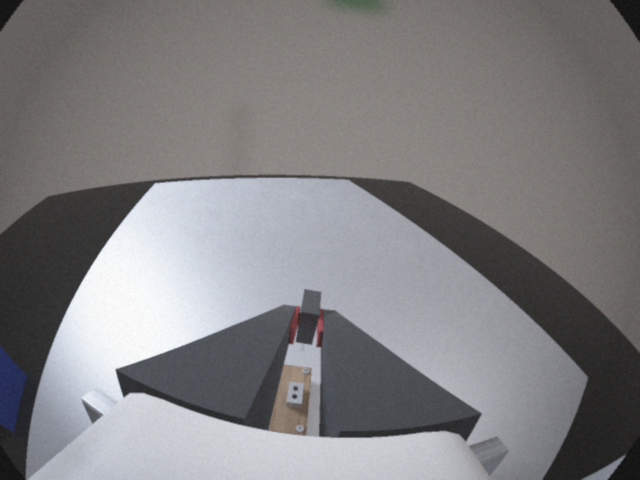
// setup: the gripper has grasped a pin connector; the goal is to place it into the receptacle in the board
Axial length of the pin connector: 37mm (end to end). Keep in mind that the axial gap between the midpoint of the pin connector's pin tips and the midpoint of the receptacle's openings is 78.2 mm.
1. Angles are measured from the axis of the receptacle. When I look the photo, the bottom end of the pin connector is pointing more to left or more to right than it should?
left

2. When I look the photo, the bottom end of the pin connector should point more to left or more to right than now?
right

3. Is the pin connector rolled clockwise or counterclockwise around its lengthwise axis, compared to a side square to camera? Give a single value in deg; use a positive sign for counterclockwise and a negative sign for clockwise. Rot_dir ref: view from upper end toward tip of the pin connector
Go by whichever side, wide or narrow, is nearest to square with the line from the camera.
4

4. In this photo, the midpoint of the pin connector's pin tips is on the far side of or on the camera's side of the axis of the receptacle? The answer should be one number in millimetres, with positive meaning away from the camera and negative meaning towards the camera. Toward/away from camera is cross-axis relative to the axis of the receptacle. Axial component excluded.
-1.8

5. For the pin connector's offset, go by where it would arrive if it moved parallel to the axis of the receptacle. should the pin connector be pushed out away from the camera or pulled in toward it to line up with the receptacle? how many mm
pushed out away from the camera, 1.8 mm
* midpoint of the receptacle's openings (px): (295, 392)
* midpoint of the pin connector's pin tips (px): (302, 343)
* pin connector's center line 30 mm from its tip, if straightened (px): (307, 310)
